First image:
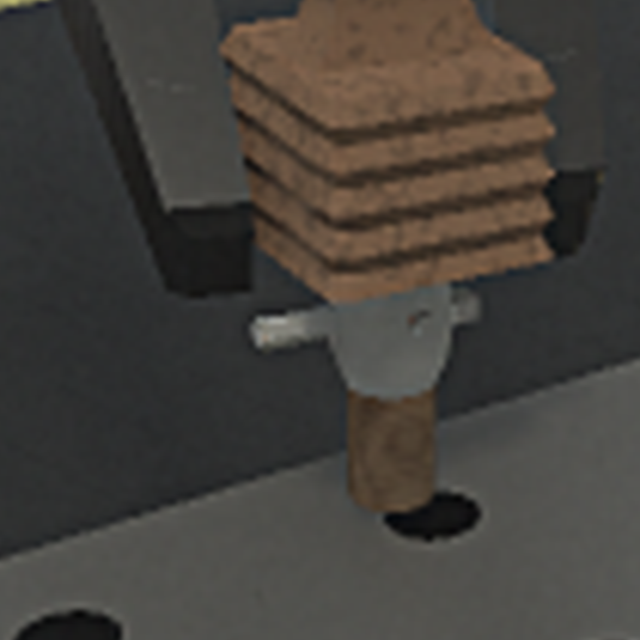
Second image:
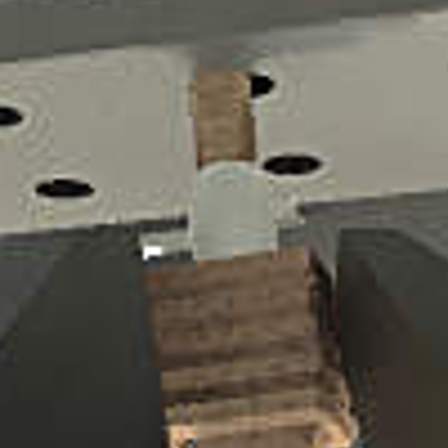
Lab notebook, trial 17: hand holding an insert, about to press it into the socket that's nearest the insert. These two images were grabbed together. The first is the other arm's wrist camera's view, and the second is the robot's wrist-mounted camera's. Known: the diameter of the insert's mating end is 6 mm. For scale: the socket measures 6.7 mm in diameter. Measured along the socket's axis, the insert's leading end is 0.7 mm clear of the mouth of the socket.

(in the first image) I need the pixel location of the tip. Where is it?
(391, 493)
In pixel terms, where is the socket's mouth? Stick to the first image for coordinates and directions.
(432, 515)
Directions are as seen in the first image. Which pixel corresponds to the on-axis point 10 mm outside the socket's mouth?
(426, 399)
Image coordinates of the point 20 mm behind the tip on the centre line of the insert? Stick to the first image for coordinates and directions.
(390, 247)
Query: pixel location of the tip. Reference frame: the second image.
(219, 82)
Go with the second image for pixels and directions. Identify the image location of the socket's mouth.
(241, 86)
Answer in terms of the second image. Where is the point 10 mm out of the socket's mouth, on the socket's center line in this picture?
(245, 182)
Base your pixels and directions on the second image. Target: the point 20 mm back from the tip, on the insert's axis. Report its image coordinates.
(238, 278)
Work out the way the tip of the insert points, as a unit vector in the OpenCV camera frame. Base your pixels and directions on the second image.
[-0.05, -0.89, 0.45]
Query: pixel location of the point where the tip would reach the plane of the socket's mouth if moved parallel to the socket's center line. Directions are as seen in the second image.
(219, 75)
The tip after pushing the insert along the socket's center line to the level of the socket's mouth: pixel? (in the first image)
(392, 501)
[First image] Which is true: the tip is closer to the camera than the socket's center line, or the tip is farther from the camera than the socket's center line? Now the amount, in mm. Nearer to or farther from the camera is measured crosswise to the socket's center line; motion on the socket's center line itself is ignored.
2.2 mm farther
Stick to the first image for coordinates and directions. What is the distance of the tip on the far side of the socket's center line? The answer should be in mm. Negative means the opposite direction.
2.2
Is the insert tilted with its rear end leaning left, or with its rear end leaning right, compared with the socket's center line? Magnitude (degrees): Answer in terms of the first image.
3° right
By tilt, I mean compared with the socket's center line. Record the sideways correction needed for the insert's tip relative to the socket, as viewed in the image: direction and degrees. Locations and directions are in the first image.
Right, 3°
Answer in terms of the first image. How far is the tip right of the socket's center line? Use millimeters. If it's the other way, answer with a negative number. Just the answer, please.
-2.8
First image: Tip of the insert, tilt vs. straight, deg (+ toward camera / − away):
3°
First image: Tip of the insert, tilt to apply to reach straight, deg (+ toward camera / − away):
-3°
